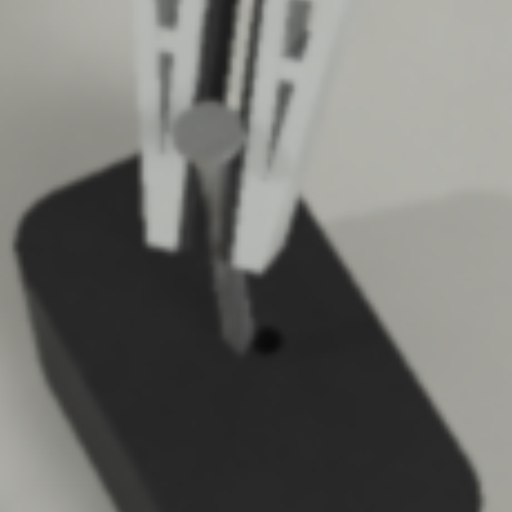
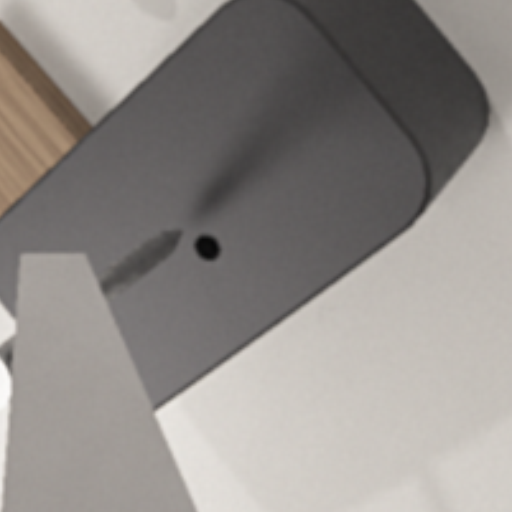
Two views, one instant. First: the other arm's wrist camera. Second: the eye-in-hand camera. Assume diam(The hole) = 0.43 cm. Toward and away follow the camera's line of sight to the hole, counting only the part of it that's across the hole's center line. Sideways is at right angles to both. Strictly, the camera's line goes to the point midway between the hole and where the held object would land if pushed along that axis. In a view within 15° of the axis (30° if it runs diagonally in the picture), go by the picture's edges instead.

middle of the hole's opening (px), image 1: (267, 340)
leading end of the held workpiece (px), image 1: (241, 354)
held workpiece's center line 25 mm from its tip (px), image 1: (226, 256)
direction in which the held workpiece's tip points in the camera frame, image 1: [0.04, 0.52, 0.85]
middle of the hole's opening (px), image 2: (207, 247)
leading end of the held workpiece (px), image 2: (181, 231)
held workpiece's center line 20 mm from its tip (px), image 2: (115, 279)
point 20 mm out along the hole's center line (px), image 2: (144, 302)
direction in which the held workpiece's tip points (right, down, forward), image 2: [0.55, -0.33, 0.77]
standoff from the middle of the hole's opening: 1 mm
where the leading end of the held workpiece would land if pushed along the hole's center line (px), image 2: (184, 228)
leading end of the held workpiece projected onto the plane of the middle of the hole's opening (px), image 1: (241, 358)
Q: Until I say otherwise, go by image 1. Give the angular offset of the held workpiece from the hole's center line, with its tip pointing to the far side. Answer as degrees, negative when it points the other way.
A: -1
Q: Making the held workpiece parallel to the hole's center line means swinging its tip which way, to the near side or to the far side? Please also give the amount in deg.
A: far side, 1°
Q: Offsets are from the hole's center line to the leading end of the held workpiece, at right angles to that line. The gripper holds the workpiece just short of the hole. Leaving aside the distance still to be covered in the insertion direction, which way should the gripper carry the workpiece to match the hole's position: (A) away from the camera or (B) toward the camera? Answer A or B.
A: A
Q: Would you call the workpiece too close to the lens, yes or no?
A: Yes
